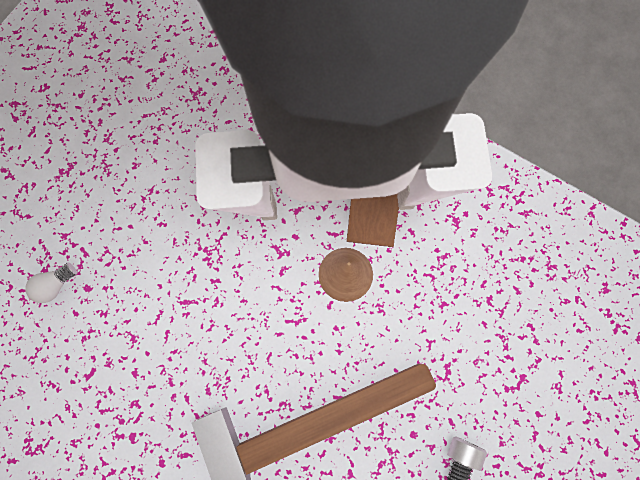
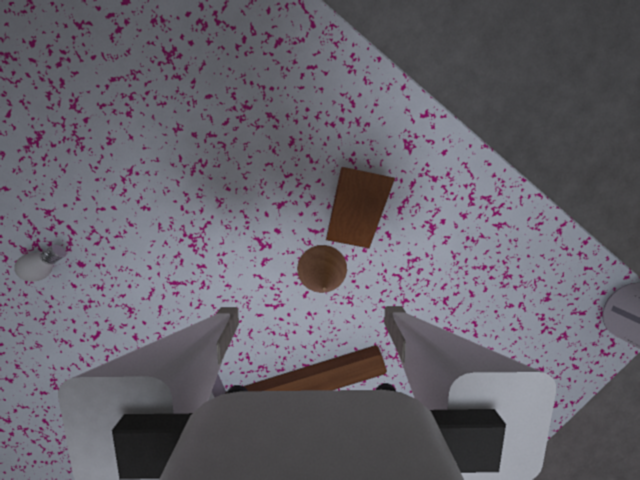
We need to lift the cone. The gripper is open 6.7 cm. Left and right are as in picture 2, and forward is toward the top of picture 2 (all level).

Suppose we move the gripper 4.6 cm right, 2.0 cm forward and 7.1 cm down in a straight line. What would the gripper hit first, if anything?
Nothing
